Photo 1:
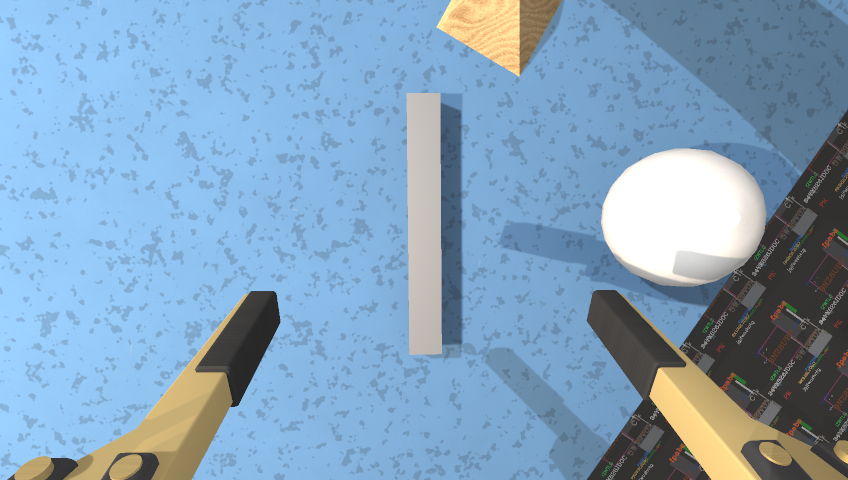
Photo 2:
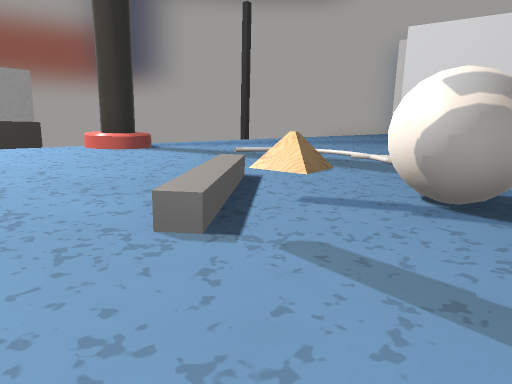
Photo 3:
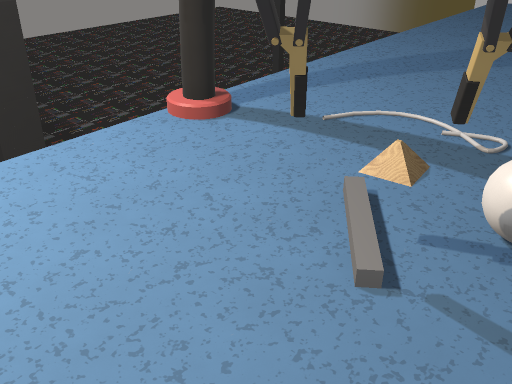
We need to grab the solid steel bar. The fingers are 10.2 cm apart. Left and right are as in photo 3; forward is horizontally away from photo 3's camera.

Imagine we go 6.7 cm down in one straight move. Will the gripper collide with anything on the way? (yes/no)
no
